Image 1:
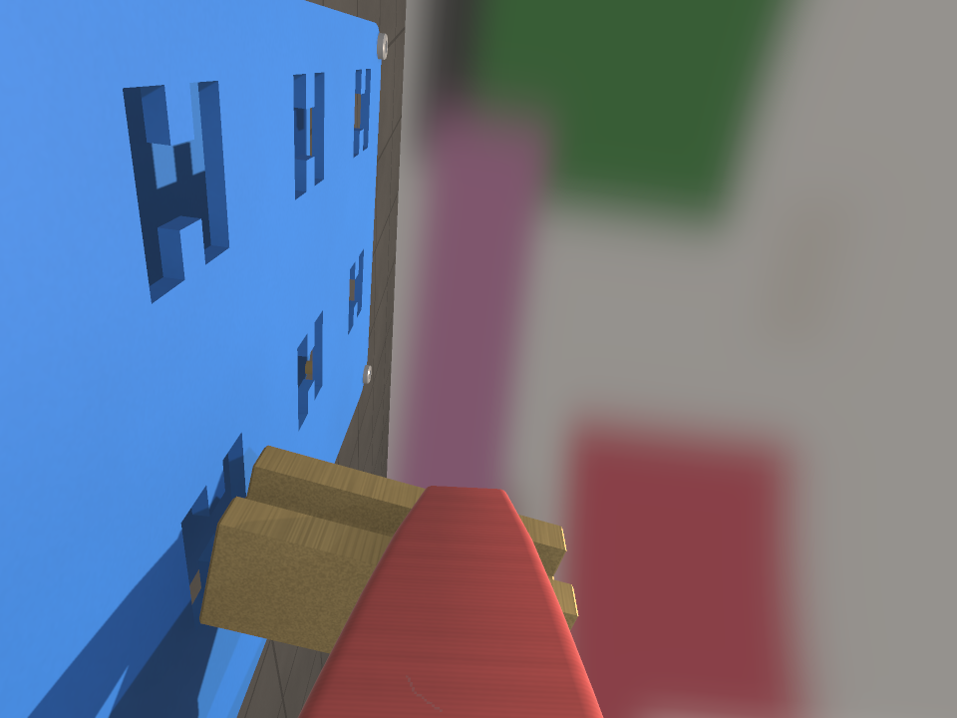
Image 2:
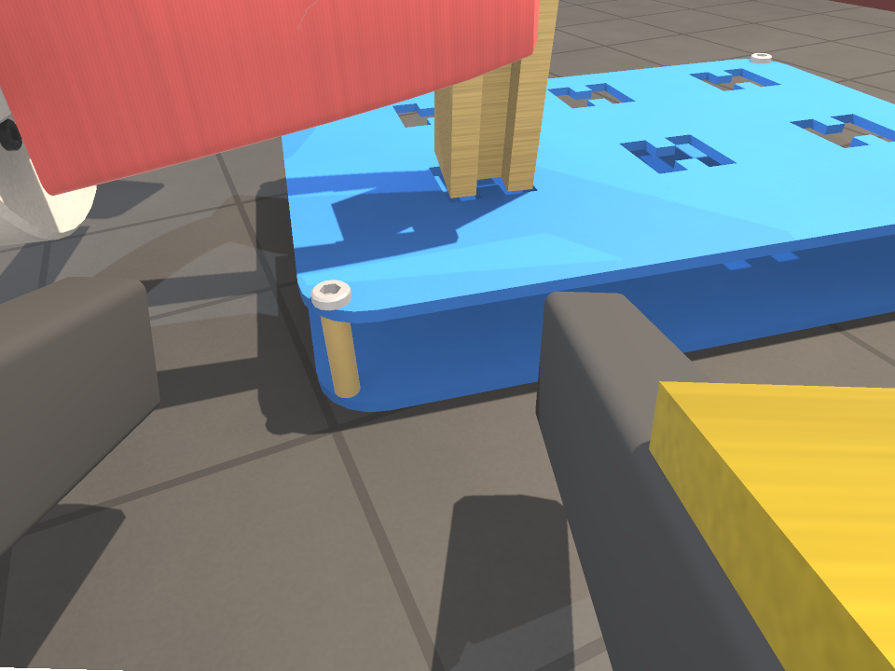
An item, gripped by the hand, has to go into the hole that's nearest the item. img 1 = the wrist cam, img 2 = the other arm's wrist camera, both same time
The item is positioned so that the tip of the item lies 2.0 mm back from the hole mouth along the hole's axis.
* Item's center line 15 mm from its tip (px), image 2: [485, 111]
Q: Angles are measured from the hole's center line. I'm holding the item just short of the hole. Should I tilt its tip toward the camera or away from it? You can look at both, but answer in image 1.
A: Away from the camera.
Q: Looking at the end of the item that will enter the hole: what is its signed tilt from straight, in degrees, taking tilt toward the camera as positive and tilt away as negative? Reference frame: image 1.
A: 8°
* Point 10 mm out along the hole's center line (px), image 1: [286, 533]
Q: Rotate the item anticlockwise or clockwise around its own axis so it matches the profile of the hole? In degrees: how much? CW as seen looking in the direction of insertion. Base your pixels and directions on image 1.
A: 3 deg anticlockwise
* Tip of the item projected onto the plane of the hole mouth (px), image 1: [220, 527]
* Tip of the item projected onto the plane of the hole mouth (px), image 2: [481, 178]
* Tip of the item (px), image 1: [233, 528]
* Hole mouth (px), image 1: [220, 526]
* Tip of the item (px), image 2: [481, 171]
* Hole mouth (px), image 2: [481, 178]
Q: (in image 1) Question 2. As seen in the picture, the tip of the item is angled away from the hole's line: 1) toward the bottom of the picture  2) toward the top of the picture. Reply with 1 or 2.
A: 2
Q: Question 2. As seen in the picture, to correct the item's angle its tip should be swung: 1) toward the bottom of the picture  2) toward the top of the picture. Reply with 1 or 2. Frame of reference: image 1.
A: 1
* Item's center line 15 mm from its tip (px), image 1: [329, 553]
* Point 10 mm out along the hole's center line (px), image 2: [481, 137]
